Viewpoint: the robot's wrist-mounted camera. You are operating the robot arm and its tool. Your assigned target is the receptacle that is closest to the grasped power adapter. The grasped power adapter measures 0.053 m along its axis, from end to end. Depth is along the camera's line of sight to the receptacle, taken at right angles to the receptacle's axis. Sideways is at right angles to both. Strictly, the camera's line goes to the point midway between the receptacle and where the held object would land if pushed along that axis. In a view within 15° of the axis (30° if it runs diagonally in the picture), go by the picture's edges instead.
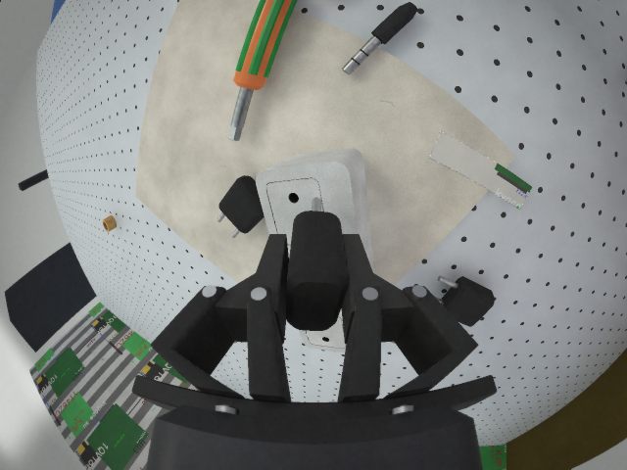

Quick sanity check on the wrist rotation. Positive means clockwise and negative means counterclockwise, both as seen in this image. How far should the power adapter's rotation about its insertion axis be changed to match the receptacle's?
-18°
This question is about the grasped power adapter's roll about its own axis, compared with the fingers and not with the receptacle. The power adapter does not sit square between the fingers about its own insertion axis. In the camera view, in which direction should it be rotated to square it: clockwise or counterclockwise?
Counterclockwise
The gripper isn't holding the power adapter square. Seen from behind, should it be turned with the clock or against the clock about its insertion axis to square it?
It should be turned against the clock.
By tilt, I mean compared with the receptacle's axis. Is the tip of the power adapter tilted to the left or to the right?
The tip is tilted to the left.
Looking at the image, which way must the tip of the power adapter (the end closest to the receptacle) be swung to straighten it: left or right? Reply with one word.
right
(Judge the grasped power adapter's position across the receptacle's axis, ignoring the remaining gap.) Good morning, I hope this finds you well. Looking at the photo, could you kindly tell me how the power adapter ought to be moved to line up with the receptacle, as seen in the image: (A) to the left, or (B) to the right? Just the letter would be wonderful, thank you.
A
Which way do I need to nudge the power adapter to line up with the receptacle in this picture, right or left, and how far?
Left, 8 mm
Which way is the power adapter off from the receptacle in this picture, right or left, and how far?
Right, 8 mm
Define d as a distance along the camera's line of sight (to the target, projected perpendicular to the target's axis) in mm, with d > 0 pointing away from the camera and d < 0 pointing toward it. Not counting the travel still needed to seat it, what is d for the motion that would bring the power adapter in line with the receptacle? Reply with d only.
11
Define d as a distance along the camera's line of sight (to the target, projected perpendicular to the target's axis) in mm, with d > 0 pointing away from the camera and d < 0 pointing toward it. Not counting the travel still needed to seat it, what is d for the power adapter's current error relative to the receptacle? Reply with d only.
-11
